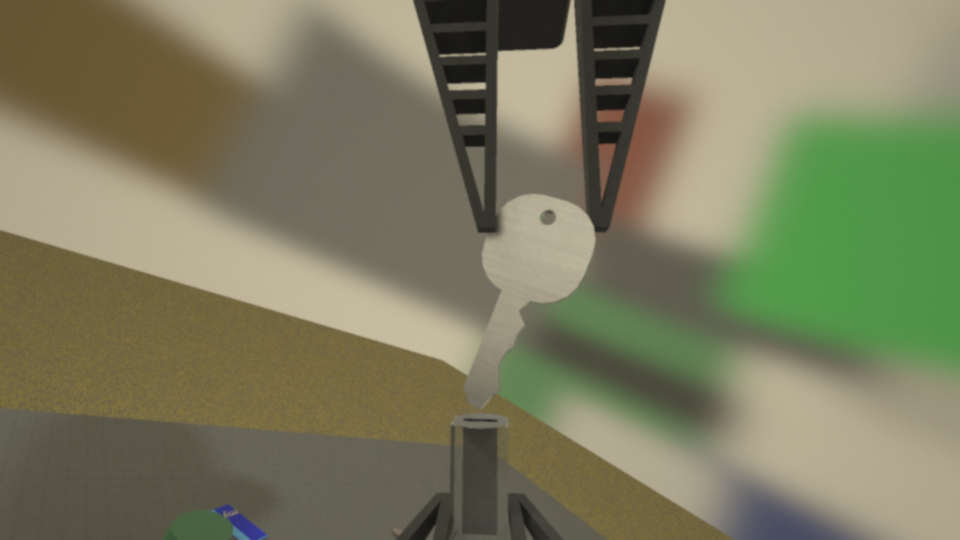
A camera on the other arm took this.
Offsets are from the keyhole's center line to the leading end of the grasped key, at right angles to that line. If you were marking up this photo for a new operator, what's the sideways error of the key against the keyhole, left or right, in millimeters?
Left, 1.1 mm
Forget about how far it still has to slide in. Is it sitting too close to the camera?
Yes
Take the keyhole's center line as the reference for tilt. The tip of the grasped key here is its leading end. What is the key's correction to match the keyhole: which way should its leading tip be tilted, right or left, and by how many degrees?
Right, 21 degrees
